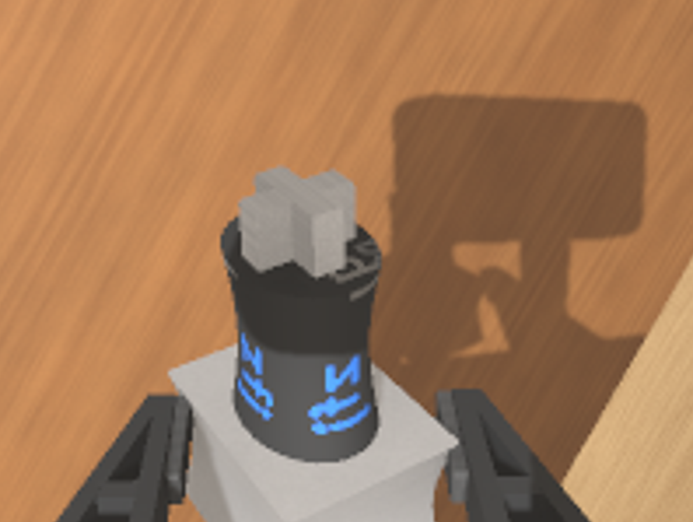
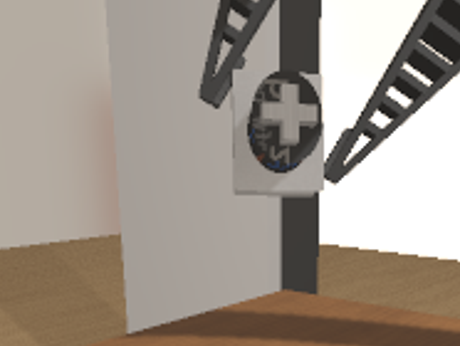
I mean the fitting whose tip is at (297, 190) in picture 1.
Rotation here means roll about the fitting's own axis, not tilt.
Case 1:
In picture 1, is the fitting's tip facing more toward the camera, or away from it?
toward

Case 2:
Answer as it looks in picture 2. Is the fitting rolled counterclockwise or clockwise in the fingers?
counterclockwise

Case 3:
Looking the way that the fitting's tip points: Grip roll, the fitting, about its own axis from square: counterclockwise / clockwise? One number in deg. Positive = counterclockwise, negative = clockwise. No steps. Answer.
-31
